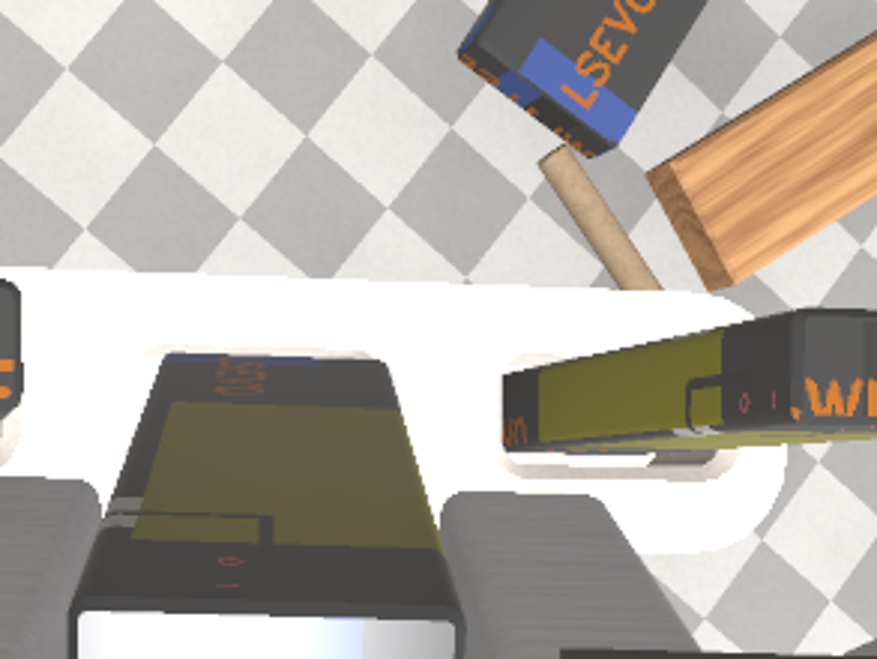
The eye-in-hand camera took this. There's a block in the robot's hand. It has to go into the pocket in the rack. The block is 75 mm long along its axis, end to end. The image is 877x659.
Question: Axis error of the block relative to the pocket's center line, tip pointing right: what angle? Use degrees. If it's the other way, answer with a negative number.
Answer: 12
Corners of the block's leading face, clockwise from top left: (168, 357), (382, 365), (379, 437), (167, 430)
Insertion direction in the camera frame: [-0.25, -0.03, 0.97]
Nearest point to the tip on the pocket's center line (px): (274, 400)
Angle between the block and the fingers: 0 degrees
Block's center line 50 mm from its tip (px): (270, 547)
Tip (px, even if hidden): (274, 397)
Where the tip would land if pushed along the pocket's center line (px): (264, 400)
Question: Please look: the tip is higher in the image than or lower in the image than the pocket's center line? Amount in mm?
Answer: 0 mm
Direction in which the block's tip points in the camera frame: [-0.04, -0.30, 0.95]
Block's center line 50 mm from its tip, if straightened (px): (425, 353)
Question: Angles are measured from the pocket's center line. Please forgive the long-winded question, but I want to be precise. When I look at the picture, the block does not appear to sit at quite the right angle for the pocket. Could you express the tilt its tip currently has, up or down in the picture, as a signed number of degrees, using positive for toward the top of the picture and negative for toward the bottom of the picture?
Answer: +16°
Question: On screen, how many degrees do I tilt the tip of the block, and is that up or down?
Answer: 16°, down
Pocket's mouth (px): (264, 403)
